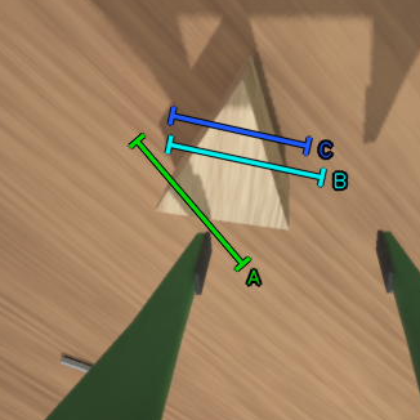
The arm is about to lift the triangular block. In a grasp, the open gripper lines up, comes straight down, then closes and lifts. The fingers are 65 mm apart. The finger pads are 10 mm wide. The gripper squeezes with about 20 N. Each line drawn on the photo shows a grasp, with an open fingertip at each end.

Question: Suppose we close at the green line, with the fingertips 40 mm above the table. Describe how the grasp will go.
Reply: The fingers miss it, and close on air.
